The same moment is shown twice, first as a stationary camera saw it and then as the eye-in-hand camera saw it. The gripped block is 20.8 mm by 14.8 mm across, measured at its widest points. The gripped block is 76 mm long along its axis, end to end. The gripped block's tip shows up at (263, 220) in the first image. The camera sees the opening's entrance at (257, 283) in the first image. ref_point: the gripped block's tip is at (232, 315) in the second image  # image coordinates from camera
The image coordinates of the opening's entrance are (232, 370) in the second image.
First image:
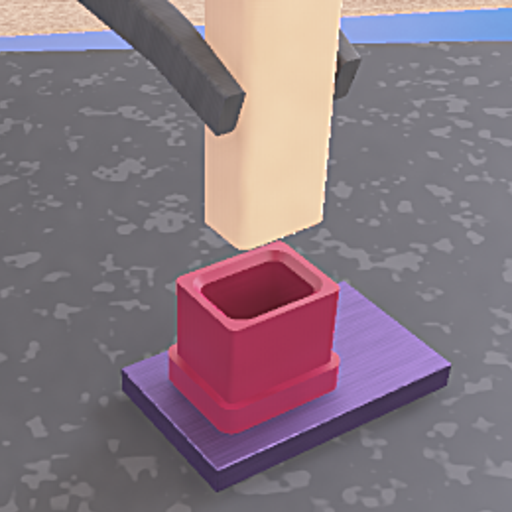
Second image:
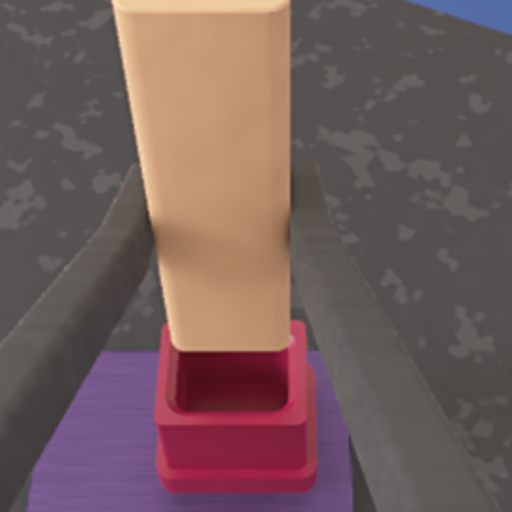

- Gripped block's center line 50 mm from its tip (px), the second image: (215, 120)
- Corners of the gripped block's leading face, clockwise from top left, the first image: (199, 218), (283, 188), (327, 221), (241, 254)

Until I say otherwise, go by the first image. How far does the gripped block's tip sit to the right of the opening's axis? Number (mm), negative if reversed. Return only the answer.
0.3
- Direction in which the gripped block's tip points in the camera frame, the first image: [0.01, 0.71, 0.71]
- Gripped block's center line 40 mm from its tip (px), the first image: (272, 19)
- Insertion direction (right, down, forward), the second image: [0.03, 0.64, 0.77]
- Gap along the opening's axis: 16.6 mm
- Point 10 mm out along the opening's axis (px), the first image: (260, 243)

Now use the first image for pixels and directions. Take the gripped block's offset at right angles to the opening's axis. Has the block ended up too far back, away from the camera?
No

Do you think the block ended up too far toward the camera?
Yes

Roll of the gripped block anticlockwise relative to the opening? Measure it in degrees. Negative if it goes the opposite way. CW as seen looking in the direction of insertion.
0.0
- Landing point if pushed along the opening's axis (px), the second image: (237, 362)
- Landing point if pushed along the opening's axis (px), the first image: (259, 289)
